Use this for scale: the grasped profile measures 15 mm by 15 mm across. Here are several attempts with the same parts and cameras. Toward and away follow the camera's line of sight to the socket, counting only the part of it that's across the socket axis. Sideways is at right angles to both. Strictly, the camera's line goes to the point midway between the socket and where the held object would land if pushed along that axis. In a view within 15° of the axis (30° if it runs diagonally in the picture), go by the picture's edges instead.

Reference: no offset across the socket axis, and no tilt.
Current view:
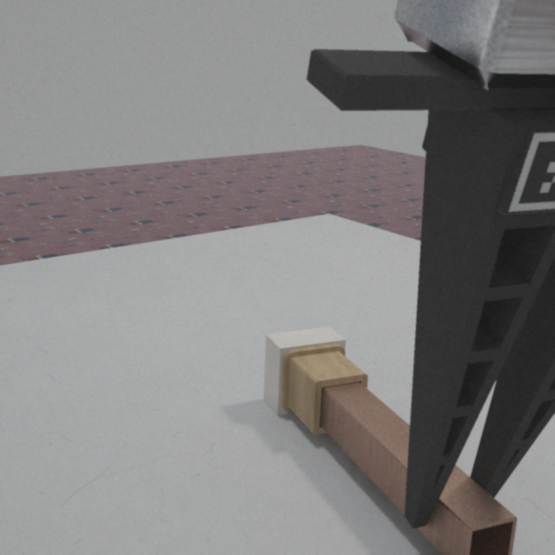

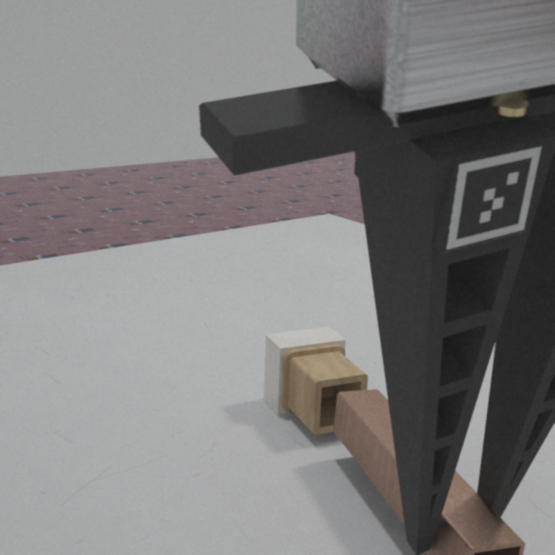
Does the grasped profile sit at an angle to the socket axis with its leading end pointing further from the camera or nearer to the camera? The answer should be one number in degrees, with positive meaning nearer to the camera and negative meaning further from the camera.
-3

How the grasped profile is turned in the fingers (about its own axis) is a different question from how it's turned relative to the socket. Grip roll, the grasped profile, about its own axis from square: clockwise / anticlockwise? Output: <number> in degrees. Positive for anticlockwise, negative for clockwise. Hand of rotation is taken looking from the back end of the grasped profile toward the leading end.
-11

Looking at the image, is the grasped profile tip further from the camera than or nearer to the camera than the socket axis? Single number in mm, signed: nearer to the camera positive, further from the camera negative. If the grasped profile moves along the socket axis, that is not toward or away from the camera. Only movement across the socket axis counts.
2
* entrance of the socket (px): (340, 404)

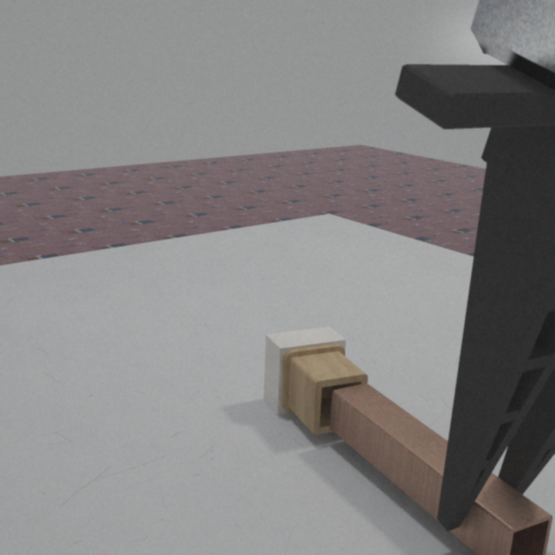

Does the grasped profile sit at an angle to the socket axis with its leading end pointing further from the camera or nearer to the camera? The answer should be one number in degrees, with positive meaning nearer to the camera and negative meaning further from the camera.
5

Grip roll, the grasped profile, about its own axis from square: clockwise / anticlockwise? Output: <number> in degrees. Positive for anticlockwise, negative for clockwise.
0

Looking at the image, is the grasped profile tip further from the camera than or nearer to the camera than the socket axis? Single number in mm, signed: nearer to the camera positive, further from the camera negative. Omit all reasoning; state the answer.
-2
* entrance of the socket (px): (340, 404)

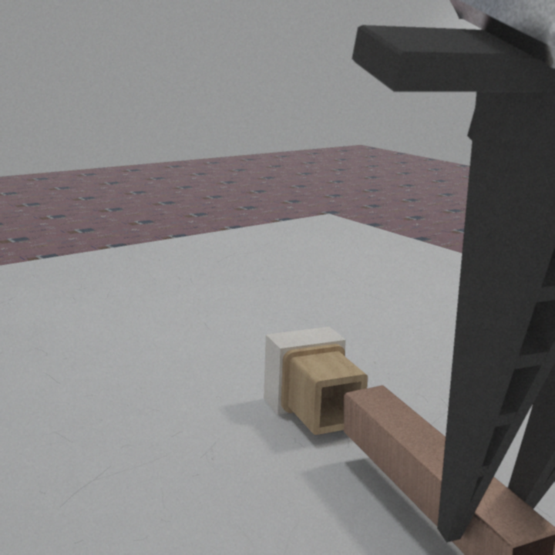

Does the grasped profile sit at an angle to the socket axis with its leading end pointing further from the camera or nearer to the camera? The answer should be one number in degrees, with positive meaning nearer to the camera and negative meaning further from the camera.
0

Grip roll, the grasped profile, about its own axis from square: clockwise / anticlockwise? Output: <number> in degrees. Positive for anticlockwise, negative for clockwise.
3
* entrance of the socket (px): (340, 404)

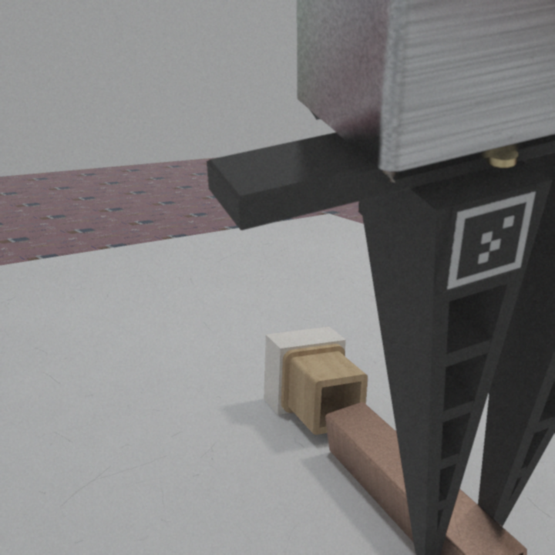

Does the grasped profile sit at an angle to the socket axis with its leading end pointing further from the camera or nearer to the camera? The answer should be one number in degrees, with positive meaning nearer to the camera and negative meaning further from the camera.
0

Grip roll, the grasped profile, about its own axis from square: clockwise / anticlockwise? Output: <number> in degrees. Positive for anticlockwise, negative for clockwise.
0
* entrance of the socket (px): (340, 404)

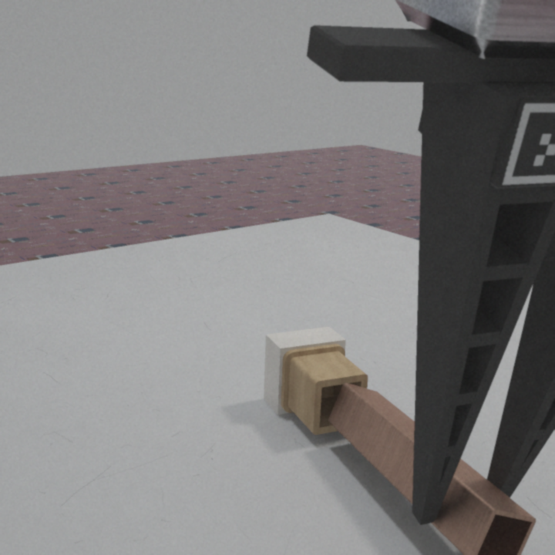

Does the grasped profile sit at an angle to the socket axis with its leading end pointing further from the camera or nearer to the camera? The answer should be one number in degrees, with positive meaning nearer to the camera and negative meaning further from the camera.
-3

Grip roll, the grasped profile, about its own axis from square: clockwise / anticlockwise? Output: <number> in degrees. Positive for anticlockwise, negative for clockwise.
-22

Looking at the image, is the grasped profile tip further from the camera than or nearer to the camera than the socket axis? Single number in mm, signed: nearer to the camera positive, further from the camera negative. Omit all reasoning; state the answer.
-2
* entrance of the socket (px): (340, 404)

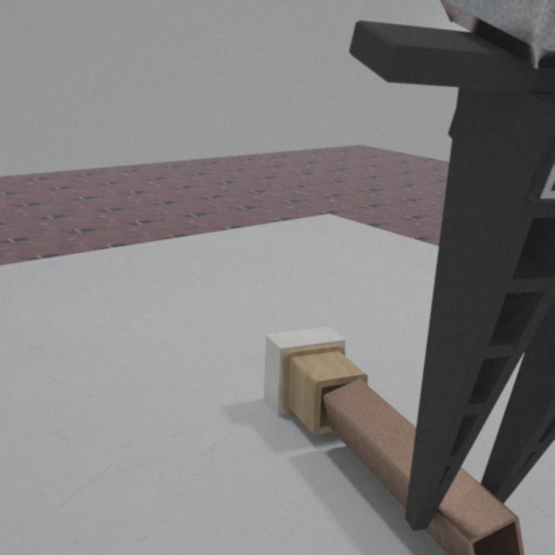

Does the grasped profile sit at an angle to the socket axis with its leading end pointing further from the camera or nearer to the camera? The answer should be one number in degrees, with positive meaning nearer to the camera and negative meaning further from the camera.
-1

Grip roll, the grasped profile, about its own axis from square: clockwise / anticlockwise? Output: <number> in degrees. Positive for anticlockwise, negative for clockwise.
20

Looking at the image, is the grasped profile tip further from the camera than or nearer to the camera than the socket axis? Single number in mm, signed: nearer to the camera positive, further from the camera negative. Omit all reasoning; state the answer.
1
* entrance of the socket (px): (340, 404)

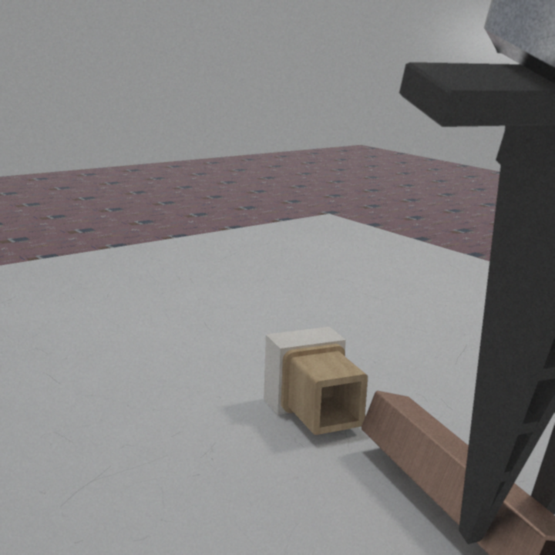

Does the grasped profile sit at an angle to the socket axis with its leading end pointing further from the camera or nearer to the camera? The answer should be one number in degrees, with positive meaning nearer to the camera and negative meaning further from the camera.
0

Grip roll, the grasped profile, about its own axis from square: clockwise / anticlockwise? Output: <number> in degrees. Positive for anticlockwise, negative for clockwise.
-19

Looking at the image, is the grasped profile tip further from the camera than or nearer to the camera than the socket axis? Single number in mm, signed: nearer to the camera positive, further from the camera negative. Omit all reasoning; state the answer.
-9
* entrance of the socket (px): (340, 404)
